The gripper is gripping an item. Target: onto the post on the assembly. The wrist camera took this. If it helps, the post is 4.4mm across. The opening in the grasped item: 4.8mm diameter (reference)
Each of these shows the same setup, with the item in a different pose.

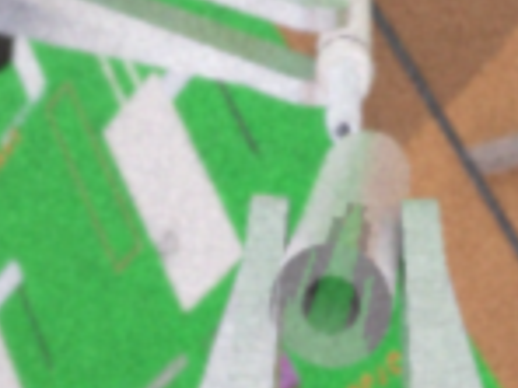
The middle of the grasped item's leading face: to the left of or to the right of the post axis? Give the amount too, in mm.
Right, 2.7 mm
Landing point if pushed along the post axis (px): (365, 130)

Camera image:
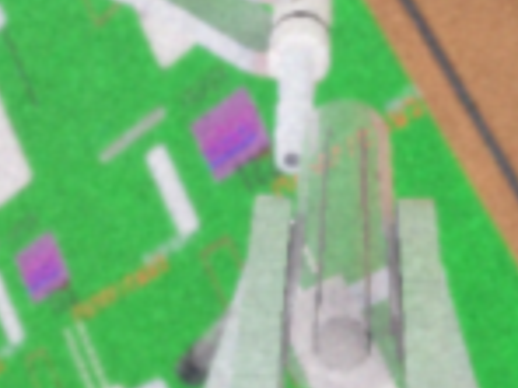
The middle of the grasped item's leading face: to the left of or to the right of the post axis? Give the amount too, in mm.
Right, 6.0 mm
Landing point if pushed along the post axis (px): (345, 130)

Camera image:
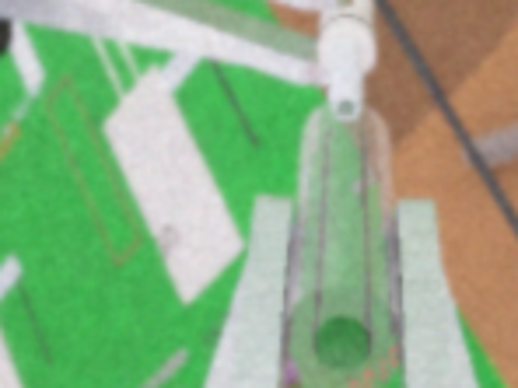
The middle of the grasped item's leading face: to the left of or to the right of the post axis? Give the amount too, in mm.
0.0 mm
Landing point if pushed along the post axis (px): (345, 107)

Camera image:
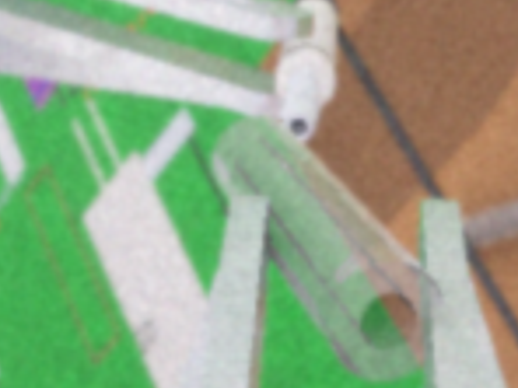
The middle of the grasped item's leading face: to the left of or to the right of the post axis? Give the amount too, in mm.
Left, 4.2 mm
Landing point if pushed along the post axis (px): (259, 138)

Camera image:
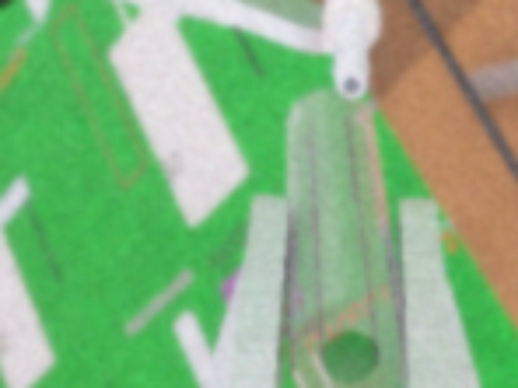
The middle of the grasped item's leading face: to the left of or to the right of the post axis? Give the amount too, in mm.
Left, 2.4 mm
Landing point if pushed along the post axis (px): (331, 84)

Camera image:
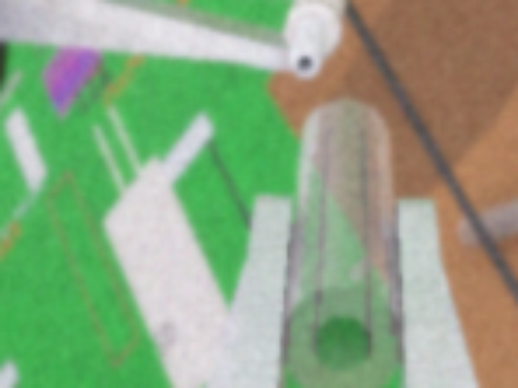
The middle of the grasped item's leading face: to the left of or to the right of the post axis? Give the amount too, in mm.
Right, 5.5 mm
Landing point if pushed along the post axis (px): (348, 103)

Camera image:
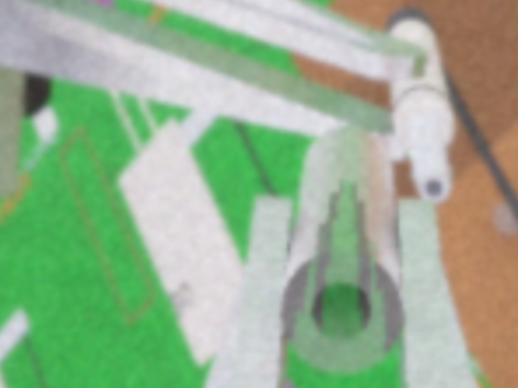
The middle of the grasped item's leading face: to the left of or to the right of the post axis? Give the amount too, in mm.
Left, 9.7 mm
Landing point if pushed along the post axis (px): (347, 157)

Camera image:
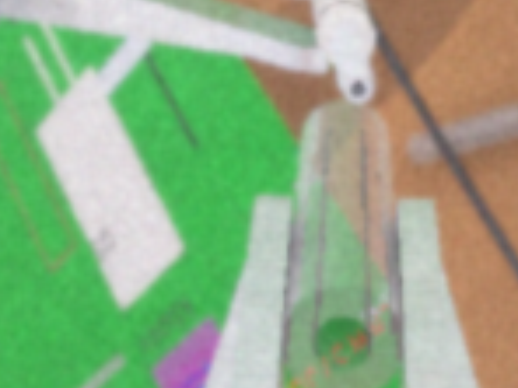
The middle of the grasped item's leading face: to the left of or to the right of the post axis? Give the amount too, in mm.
Left, 2.7 mm
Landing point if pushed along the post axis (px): (338, 101)
